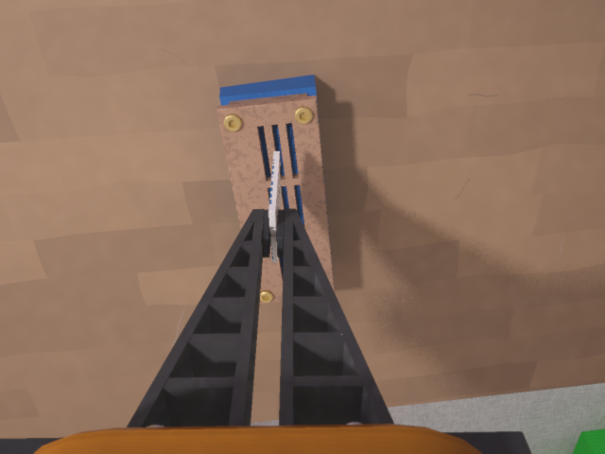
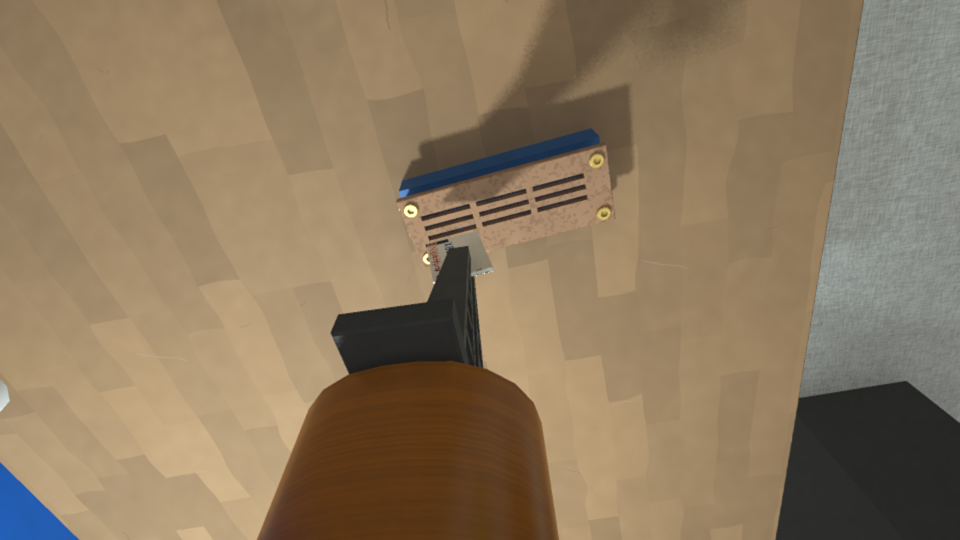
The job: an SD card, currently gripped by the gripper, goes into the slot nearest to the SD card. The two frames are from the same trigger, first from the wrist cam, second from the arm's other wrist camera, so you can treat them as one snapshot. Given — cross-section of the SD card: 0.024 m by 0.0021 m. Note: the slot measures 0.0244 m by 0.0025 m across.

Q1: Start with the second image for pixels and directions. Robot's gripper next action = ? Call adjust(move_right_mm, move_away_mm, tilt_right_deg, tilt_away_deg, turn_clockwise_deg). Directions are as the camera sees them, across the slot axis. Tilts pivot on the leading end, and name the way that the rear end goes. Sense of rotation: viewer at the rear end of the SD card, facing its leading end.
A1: adjust(-1.6, 0.4, -9, 1, -6)
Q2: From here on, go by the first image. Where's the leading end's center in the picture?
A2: (277, 177)
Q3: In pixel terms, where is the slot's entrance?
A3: (278, 153)
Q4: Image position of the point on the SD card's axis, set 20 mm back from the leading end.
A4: (275, 213)
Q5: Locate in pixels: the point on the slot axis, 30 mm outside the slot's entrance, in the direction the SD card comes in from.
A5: (277, 191)
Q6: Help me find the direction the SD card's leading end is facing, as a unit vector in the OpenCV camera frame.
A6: [0.01, -0.69, 0.73]
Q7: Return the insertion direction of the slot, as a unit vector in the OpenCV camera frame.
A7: [-0.02, -0.56, 0.83]
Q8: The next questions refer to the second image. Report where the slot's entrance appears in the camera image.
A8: (448, 222)
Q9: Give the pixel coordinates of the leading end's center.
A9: (451, 238)
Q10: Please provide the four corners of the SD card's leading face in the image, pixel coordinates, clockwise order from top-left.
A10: (425, 243), (477, 230), (477, 234), (426, 247)
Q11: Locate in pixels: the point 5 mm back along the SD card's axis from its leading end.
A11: (453, 243)
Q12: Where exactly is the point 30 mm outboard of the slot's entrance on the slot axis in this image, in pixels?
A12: (447, 253)
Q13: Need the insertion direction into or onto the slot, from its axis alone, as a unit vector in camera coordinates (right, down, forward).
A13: [-0.05, -0.53, 0.85]
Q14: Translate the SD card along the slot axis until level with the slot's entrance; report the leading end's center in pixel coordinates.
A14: (452, 222)
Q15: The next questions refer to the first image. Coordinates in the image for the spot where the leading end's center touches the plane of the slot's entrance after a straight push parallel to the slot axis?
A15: (278, 156)
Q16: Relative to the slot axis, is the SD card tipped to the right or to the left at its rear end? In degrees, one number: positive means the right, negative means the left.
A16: -1
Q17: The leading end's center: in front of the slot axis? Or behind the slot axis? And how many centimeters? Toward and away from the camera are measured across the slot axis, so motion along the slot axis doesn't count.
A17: 0.2 cm behind
